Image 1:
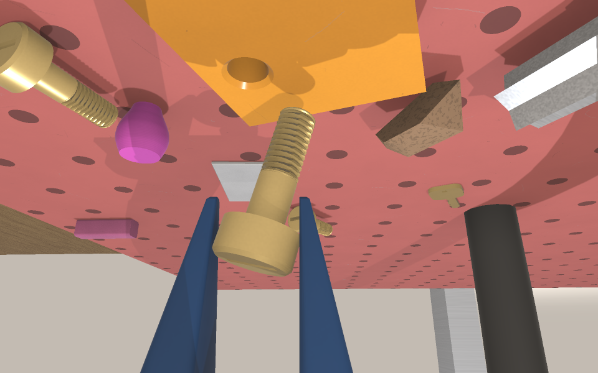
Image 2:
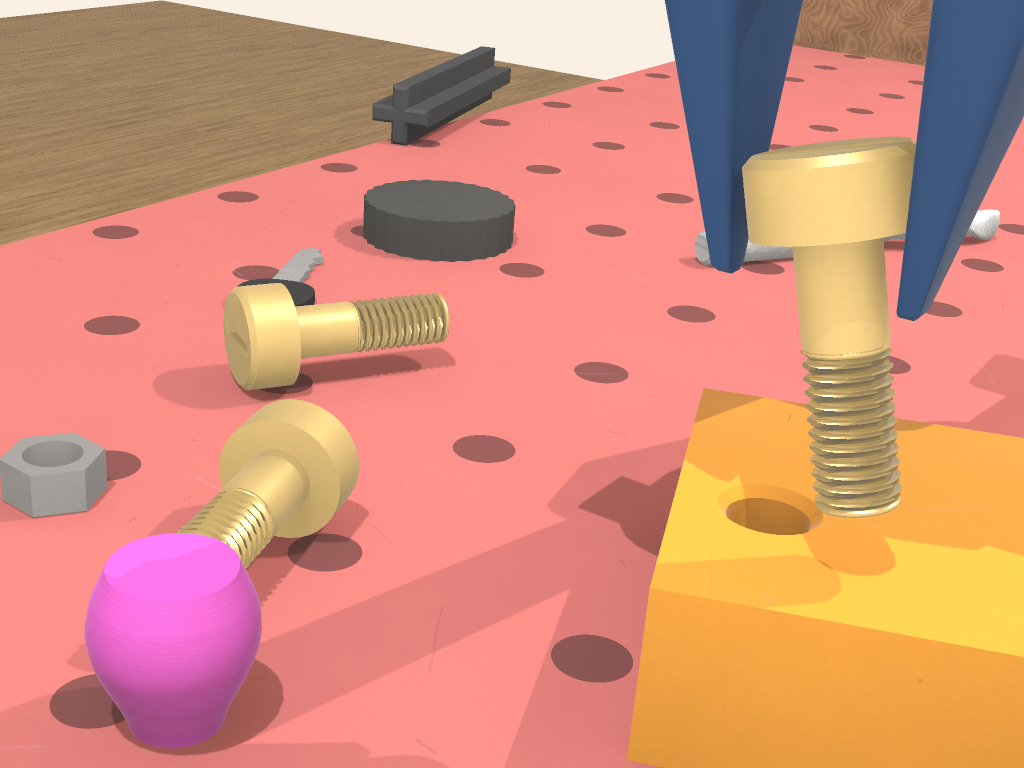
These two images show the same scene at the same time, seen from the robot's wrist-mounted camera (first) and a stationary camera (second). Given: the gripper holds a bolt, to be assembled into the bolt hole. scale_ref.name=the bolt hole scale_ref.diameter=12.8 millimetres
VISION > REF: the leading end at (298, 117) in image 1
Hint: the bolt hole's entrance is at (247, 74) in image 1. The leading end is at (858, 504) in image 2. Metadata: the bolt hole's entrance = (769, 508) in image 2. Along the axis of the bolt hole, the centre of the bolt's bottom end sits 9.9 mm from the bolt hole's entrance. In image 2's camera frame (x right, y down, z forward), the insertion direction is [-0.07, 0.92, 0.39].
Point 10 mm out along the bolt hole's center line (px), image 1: (246, 102)
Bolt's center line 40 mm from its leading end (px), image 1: (260, 234)
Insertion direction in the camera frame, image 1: [0.00, -0.93, 0.36]
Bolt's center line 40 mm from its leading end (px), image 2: (835, 214)
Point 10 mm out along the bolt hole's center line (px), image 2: (779, 449)
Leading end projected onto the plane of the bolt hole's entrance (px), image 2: (846, 566)
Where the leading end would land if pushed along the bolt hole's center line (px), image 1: (298, 90)
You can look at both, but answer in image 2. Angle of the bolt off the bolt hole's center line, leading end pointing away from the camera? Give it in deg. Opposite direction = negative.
-6
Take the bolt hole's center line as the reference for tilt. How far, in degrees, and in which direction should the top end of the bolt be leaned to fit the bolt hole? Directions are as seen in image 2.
14° to the right
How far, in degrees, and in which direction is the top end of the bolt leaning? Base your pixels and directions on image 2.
14° to the left
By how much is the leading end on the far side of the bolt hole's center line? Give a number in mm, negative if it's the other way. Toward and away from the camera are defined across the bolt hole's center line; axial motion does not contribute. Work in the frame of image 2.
-12.9
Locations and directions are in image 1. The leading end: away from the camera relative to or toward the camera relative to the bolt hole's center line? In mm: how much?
Away, 7.4 mm
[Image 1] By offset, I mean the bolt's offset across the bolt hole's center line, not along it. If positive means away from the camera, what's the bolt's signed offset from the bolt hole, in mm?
+7.4 mm
